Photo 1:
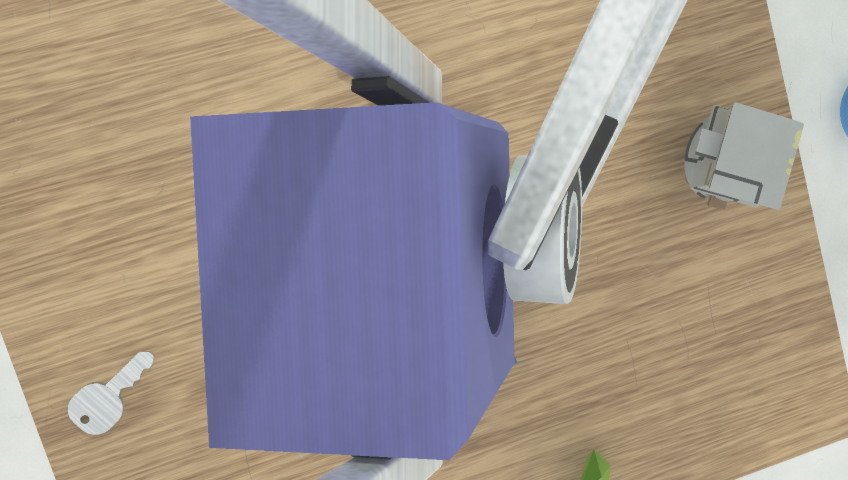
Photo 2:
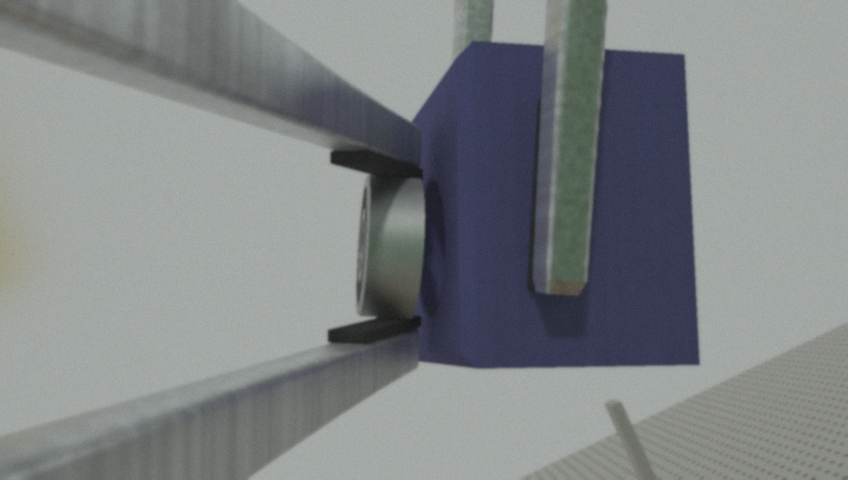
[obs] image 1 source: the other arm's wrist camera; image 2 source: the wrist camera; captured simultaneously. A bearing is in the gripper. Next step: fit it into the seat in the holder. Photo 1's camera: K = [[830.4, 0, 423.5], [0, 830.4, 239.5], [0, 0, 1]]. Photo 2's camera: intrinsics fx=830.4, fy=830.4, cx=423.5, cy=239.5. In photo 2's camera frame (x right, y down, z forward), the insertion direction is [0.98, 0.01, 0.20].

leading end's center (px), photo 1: [518, 228]
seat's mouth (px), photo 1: [496, 260]
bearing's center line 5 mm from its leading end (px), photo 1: [551, 229]
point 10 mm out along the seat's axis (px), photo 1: [563, 259]
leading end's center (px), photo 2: [414, 248]
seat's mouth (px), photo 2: [429, 248]
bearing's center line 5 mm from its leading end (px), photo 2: [382, 246]
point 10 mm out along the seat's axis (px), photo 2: [367, 247]
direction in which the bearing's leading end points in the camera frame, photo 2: [0.99, 0.07, 0.13]
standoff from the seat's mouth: 3.4 mm
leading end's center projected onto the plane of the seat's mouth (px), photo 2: [435, 249]
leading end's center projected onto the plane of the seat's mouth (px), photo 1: [495, 228]

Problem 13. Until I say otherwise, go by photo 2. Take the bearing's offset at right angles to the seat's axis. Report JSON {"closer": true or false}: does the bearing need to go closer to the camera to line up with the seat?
{"closer": false}

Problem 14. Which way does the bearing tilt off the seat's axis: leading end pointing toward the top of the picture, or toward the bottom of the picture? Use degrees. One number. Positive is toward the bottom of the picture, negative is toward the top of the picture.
3.0

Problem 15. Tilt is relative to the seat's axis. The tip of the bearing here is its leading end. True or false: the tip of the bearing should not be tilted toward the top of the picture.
False

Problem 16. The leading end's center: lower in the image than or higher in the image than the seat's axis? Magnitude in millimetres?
lower, 0.1 mm

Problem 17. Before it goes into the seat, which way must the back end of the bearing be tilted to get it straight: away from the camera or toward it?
The back end must be tilted 3.6° toward the camera.

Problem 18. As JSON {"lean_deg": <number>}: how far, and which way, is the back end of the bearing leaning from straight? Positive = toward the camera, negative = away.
{"lean_deg": -3.6}
